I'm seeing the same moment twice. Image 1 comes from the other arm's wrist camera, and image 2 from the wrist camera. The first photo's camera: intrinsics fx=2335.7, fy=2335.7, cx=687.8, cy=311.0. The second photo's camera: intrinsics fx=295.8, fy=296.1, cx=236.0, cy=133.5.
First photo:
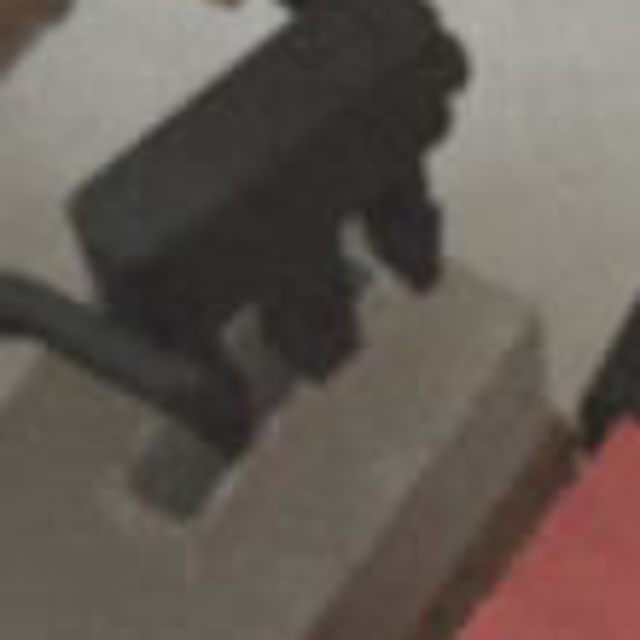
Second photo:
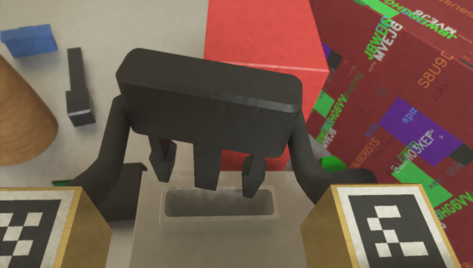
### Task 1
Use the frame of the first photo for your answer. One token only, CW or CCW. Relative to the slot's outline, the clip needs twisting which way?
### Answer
CCW
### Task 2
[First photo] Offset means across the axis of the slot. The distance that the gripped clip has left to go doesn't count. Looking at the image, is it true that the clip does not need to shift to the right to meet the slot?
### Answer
Yes
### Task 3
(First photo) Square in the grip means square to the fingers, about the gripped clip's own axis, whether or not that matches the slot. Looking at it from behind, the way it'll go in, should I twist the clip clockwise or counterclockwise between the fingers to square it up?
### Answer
counterclockwise
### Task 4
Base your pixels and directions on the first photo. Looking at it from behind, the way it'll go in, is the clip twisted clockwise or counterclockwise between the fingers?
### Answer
clockwise
